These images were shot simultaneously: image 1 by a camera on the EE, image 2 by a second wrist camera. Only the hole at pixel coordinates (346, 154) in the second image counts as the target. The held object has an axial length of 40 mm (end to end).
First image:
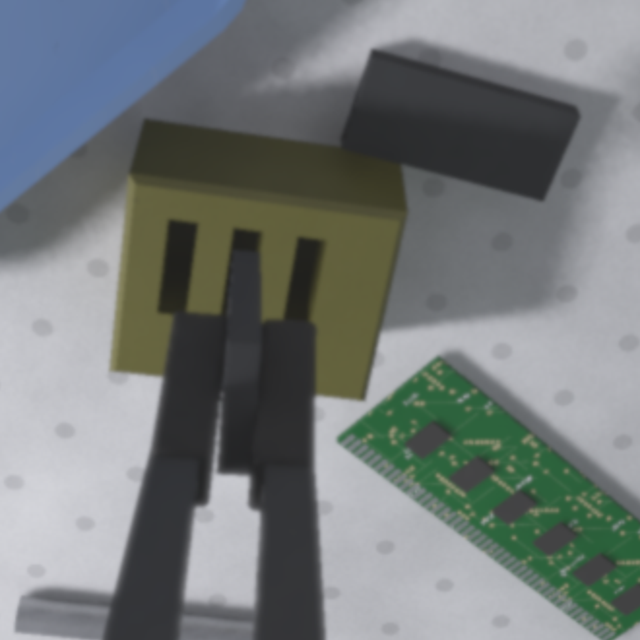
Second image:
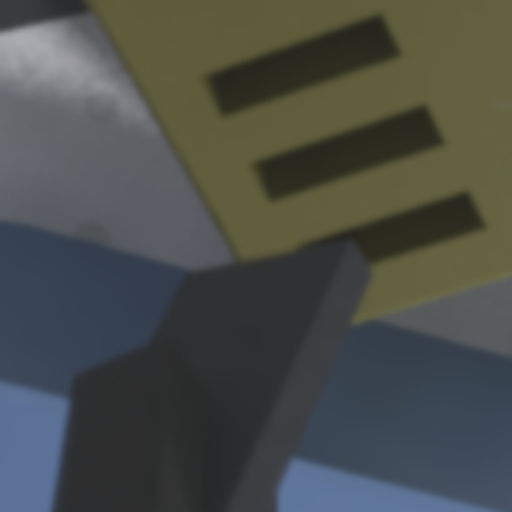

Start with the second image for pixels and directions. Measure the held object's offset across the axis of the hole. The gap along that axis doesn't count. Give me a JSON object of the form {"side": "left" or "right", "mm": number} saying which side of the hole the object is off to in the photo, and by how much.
{"side": "left", "mm": 5.0}
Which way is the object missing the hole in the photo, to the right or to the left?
It's missing it to the left.
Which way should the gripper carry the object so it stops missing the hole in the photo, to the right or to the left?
It should carry it to the right.
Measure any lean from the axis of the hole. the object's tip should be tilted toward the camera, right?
no
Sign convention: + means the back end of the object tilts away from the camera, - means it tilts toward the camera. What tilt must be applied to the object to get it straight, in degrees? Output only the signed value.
-8
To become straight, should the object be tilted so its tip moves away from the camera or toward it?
It should be tilted so its tip moves away from the camera.
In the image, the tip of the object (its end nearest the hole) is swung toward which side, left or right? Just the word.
right
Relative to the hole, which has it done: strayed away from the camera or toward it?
away
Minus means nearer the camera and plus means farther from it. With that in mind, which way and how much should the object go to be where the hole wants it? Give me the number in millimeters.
-2.5 mm
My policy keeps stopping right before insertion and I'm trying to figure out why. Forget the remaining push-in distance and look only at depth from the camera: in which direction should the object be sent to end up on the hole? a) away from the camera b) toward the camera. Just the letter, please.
b
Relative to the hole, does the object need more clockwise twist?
Yes.
